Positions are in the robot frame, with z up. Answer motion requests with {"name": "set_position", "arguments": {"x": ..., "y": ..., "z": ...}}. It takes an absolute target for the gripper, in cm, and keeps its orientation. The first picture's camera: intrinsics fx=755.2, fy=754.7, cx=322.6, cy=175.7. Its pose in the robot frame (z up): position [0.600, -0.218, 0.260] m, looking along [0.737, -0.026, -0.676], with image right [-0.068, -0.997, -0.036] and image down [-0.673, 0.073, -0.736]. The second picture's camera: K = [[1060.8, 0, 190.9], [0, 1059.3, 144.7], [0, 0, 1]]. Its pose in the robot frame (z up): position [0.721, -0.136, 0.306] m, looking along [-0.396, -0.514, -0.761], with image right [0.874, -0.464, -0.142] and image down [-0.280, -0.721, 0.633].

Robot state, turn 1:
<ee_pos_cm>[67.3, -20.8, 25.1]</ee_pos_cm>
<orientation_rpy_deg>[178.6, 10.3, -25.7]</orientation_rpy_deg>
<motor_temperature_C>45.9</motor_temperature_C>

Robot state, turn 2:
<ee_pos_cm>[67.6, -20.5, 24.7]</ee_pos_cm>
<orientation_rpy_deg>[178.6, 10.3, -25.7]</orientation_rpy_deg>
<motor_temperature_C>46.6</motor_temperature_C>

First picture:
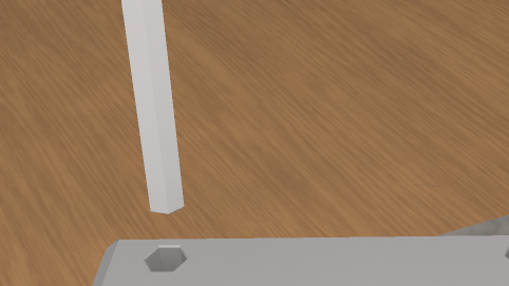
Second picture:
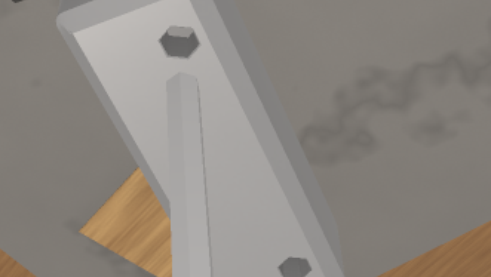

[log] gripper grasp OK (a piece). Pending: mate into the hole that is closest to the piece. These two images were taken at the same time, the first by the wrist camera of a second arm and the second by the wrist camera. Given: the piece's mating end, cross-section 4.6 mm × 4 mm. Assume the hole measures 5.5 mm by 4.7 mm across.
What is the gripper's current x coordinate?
67.6
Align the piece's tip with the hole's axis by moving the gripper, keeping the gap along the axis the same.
{"name": "set_position", "arguments": {"x": 67.6, "y": -20.4, "z": 24.7}}
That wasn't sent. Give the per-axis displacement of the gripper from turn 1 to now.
[0.3, 0.3, -0.4]
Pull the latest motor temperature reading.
46.6 C
